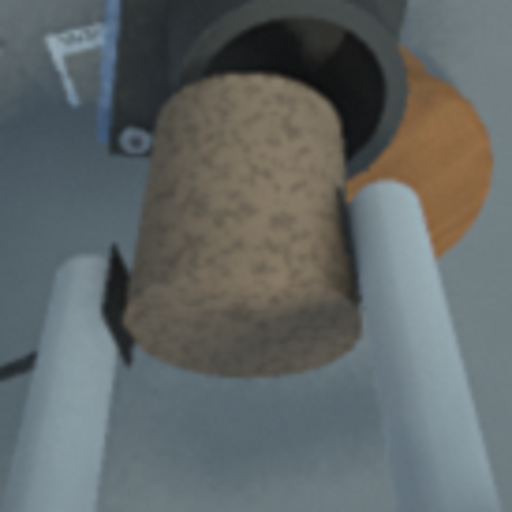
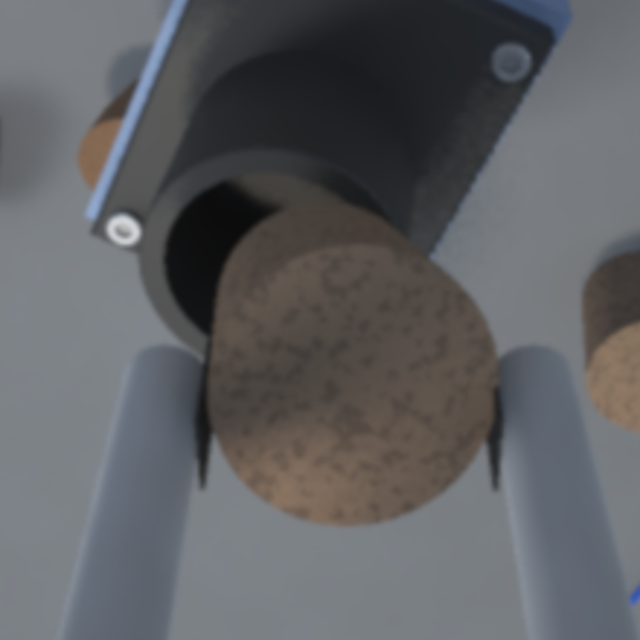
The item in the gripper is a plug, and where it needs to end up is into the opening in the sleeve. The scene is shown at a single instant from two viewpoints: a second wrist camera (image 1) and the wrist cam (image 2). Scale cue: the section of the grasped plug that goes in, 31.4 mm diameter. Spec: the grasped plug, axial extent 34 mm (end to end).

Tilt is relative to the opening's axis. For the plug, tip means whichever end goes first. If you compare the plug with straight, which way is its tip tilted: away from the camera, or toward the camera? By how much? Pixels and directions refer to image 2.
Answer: Away from the camera, 20 degrees

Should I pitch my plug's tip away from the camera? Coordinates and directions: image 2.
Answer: No.

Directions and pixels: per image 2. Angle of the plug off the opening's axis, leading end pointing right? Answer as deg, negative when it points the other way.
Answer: -8

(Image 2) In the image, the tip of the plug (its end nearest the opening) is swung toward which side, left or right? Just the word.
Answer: left

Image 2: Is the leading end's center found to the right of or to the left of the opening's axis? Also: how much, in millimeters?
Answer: 8.0 mm right

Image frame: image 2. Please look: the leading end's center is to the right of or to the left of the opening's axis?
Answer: Right
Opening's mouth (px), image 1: (291, 102)
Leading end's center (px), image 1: (248, 133)
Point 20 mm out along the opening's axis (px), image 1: (309, 170)
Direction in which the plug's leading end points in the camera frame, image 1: [0.03, -0.76, 0.65]
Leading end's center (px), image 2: (322, 304)
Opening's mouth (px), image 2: (272, 270)
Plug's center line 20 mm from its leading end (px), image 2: (340, 349)
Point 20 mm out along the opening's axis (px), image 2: (251, 352)
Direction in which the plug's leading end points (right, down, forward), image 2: [-0.13, -0.17, 0.98]
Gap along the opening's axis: 6.6 mm
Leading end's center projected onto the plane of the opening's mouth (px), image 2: (327, 279)
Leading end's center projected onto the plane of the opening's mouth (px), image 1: (244, 111)

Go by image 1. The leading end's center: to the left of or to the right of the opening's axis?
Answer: Left

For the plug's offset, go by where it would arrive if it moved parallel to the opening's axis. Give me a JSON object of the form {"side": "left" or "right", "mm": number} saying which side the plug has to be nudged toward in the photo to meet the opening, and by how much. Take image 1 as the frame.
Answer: {"side": "right", "mm": 8.0}
